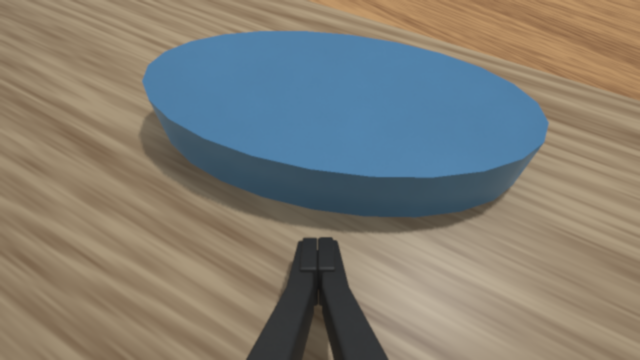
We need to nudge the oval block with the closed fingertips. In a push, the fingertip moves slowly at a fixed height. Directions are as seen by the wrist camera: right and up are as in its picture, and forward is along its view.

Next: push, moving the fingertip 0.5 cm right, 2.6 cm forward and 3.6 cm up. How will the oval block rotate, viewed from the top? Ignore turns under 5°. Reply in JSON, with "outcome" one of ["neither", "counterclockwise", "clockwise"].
{"outcome": "neither"}
